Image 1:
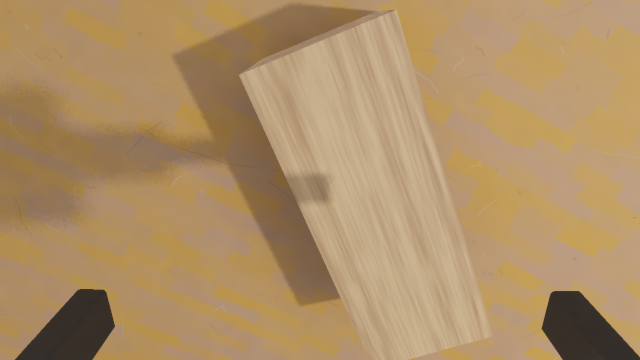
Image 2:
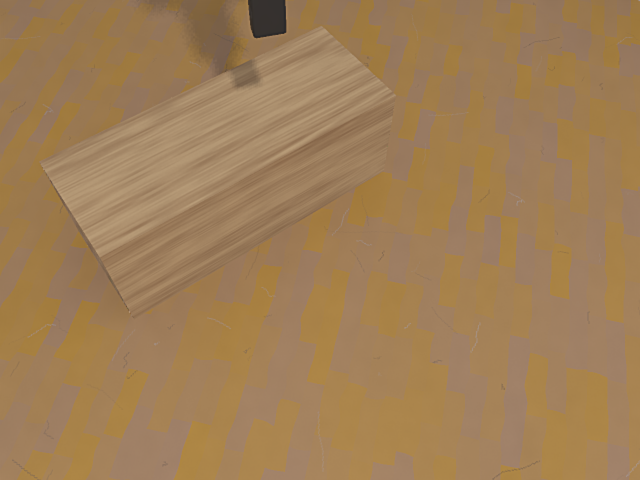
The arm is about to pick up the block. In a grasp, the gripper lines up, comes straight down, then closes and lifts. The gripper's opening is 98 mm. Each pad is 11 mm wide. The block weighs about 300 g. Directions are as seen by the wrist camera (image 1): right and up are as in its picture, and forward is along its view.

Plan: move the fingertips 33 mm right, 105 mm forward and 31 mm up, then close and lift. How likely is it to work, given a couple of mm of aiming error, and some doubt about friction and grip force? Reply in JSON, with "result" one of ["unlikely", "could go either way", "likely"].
{"result": "likely"}

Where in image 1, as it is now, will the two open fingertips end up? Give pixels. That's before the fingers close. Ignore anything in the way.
[289, 176] and [491, 176]

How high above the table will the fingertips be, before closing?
21 mm
